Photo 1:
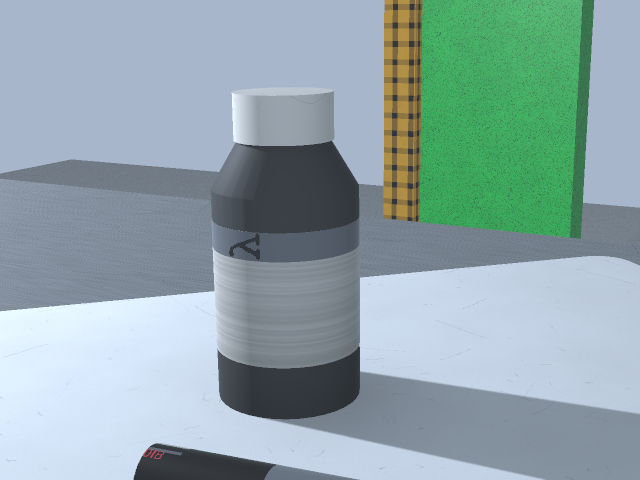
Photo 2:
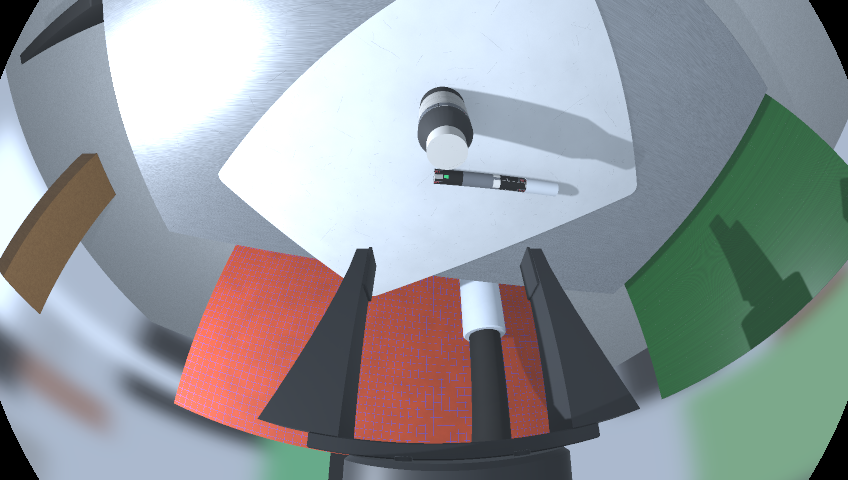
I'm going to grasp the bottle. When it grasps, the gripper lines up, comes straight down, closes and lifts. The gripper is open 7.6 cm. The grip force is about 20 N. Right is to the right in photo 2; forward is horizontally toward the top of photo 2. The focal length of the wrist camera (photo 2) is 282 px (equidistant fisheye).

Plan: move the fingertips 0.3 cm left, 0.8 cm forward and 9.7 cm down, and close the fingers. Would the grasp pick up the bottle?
Yes

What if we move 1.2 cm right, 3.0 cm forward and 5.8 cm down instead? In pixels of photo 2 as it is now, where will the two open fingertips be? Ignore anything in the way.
(404, 146) and (530, 150)

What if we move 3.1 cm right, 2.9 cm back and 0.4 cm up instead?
(433, 295) and (557, 291)

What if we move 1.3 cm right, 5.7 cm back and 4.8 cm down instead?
(409, 256) and (507, 255)

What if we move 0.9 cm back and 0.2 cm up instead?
(376, 271) and (519, 271)
